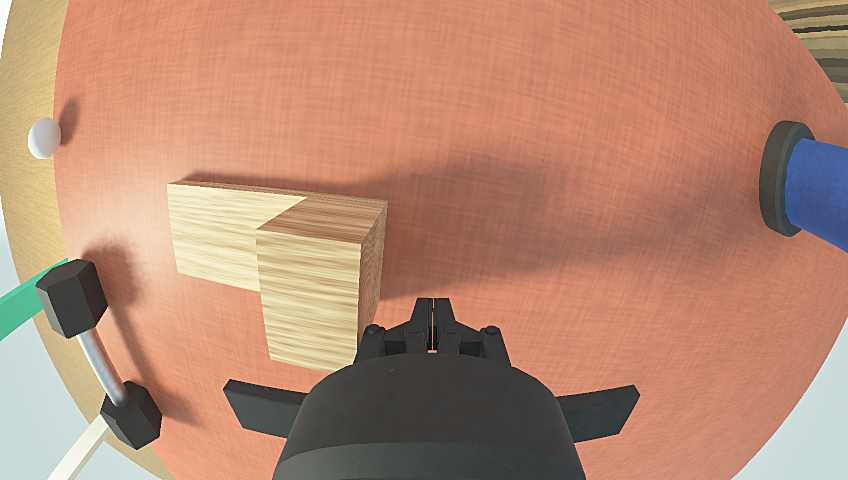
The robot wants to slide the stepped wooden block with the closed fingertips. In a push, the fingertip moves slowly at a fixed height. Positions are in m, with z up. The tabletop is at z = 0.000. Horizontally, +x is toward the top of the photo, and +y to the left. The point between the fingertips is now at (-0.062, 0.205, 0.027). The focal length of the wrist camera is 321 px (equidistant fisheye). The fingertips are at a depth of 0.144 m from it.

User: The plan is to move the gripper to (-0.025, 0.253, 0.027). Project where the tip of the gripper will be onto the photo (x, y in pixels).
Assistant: (320, 231)

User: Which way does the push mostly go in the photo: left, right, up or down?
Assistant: left

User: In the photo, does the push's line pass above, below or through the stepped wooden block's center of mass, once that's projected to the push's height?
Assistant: Above it

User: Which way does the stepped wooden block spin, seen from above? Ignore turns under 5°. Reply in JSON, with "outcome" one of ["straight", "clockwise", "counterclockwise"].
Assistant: {"outcome": "counterclockwise"}
